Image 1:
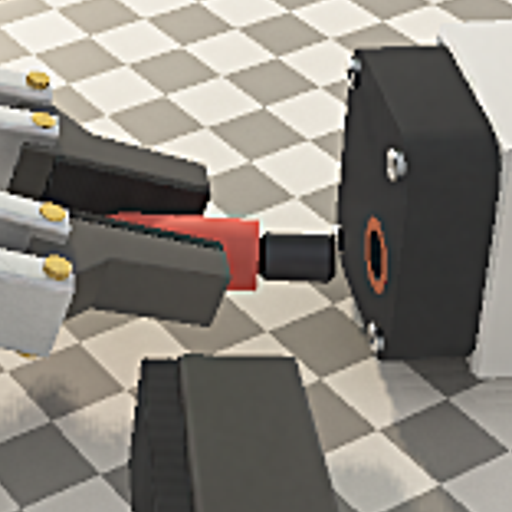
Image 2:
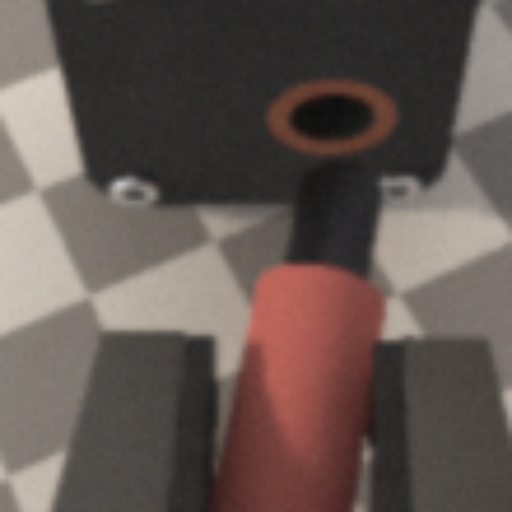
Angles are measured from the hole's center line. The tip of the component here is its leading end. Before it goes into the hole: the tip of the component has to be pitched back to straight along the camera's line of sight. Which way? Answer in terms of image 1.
Away from the lens

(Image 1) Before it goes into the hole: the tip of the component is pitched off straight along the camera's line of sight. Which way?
Toward the lens

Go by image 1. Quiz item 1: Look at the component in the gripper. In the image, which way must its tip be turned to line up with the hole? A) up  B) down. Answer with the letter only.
A

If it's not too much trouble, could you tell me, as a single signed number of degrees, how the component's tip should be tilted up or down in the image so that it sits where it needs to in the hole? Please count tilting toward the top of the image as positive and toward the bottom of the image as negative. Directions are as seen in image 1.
+7°

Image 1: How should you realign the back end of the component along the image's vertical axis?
Tilt it down

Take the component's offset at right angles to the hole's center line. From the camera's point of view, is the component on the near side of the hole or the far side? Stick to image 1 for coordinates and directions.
The near side.

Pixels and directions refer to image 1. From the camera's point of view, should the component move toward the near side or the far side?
Toward the far side.
